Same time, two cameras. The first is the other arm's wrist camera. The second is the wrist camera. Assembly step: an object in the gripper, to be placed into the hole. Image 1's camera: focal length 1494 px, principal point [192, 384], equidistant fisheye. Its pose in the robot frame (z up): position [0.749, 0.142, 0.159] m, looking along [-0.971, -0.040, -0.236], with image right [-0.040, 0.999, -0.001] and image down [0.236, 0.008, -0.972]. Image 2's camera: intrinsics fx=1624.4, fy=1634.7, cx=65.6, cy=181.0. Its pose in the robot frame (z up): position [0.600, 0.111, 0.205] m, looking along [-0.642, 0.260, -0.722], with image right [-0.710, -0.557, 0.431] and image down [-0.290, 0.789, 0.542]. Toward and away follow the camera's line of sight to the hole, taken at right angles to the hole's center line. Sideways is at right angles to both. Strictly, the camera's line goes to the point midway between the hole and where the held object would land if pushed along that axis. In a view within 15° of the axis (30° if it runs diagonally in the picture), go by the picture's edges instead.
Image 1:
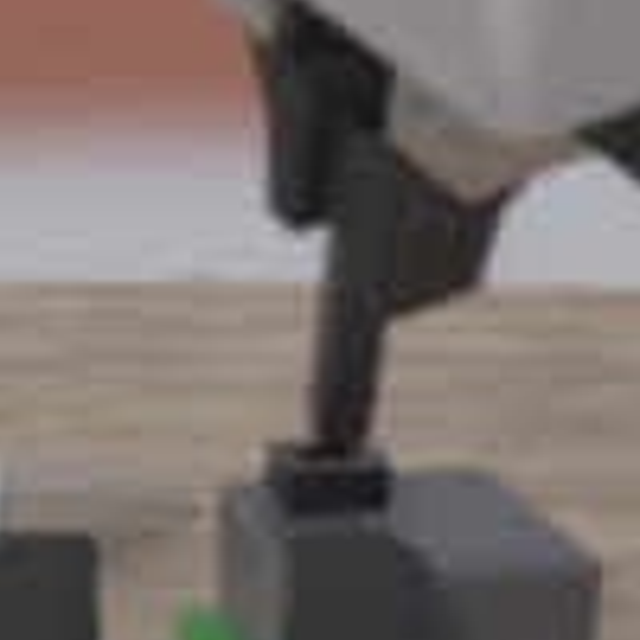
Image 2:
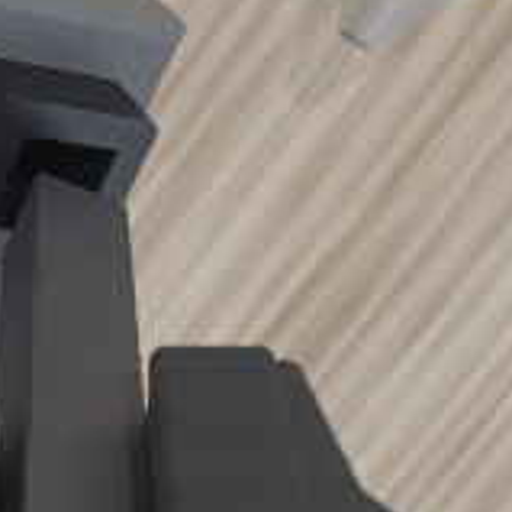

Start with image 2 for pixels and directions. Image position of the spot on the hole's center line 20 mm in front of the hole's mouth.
[141, 308]

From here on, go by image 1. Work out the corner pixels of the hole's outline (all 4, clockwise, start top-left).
[290, 445], [348, 442], [365, 458], [305, 462]

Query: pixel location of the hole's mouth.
[327, 451]

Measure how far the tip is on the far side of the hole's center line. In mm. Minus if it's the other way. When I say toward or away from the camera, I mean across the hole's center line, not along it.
1

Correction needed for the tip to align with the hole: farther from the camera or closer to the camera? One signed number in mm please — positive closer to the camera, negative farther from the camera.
1

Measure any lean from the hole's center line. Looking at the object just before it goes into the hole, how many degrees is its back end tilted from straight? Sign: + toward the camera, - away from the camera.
+29°

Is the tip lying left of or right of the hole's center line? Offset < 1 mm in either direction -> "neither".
right

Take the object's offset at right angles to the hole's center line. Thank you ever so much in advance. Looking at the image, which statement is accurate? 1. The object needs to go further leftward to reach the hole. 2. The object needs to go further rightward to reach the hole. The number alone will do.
1

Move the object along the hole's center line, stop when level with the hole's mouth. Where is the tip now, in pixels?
[336, 451]

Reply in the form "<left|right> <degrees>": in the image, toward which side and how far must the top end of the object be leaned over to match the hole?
left 5

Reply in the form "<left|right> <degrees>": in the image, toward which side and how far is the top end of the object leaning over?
right 5

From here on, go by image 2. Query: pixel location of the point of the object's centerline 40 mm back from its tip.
[64, 442]

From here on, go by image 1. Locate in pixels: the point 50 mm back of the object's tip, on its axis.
[369, 194]

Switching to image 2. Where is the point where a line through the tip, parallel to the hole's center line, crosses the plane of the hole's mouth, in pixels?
[44, 205]

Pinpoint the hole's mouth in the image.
[50, 191]

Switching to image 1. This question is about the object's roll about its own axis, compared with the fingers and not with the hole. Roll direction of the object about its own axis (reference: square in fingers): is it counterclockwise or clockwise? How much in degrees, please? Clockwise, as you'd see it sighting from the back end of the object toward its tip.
clockwise, 23°

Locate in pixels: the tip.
[337, 424]

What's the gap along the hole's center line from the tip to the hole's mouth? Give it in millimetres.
5 mm

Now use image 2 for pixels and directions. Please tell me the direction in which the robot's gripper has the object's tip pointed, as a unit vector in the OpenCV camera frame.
[0.00, -0.38, 0.93]

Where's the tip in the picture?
[65, 232]

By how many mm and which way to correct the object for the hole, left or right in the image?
1 mm right
